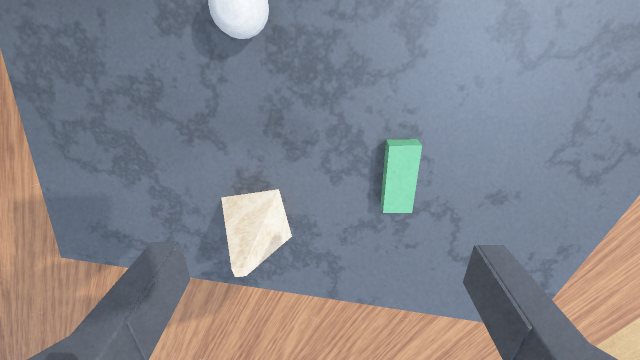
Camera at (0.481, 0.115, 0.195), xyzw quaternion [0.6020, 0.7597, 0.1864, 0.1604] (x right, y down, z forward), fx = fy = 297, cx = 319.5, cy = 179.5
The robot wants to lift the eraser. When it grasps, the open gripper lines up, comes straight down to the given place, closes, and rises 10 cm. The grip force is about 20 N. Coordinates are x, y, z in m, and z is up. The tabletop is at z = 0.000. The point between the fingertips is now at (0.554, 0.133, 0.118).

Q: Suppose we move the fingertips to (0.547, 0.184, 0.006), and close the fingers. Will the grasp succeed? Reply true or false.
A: true
